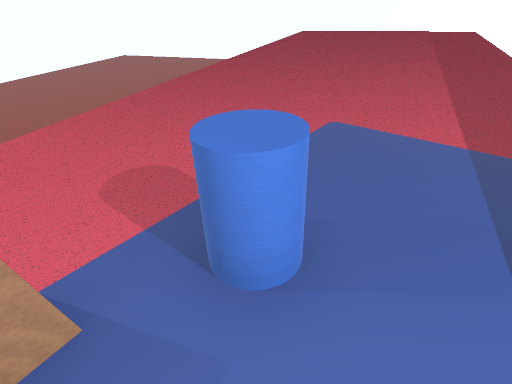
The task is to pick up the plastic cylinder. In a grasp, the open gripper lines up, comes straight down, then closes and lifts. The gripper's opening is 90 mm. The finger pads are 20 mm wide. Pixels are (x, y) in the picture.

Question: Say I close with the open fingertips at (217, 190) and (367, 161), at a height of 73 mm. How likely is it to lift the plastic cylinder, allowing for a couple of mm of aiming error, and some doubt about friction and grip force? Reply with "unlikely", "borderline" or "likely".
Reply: unlikely
